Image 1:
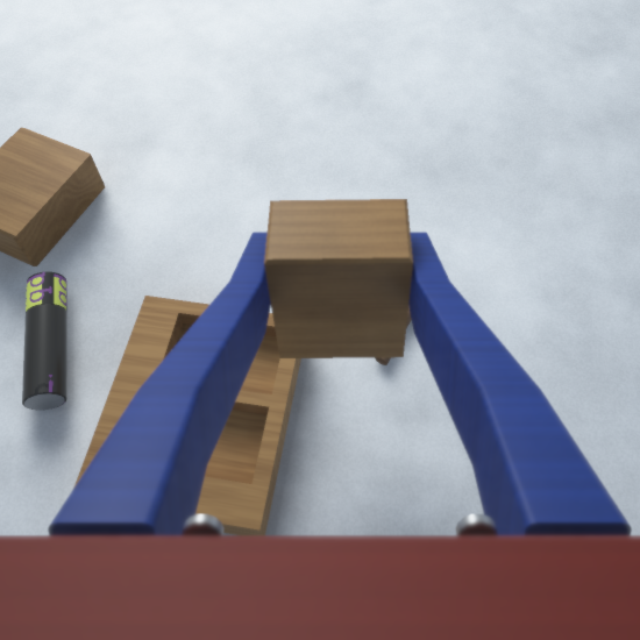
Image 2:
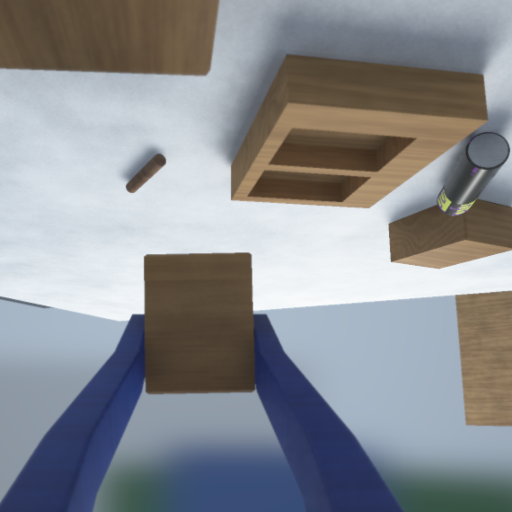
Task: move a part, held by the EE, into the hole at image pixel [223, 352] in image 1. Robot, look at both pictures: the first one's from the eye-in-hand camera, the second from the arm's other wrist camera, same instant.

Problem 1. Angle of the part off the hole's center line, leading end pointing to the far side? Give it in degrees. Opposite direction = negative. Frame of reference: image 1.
-6
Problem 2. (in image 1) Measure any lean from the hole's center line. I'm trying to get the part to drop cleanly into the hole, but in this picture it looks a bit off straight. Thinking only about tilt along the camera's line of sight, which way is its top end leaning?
Away from the camera
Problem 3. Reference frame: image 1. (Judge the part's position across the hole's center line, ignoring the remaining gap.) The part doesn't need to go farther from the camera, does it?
Yes, it does.
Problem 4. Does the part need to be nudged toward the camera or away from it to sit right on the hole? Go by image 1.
Away from it
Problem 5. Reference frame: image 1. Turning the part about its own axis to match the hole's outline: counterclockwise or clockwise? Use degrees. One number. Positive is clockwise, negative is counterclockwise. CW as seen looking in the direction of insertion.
9
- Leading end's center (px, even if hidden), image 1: [341, 328]
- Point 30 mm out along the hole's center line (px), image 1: [209, 311]
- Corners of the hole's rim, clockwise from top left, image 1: [178, 312], [286, 328], [271, 394], [157, 377]
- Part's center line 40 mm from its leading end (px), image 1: [339, 246]
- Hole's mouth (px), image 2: [306, 187]
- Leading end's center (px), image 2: [197, 258]
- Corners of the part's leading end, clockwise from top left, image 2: [146, 254], [248, 252], [243, 261], [151, 263]
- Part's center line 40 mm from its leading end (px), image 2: [199, 369]
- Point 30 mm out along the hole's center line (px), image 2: [309, 263]
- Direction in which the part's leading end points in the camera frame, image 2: [-0.02, -1.00, 0.06]
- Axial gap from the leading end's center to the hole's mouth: 29.3 mm
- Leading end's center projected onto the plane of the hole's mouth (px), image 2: [197, 181]
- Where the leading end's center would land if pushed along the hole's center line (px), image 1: [341, 367]
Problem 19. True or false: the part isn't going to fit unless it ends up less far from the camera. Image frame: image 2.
False
